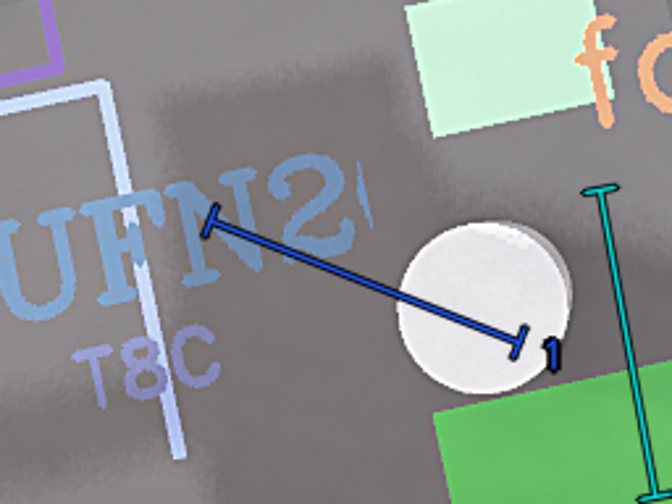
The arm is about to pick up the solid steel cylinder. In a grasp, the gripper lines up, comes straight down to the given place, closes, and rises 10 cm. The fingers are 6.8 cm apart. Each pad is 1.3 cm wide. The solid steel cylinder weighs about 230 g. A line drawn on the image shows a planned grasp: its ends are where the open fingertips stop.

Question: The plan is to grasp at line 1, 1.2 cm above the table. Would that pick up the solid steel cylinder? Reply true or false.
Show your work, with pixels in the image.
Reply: Open fingertips: (210, 221) and (519, 342)
Way in: a finger hits the solid steel cylinder at (520, 331).
Answer: false
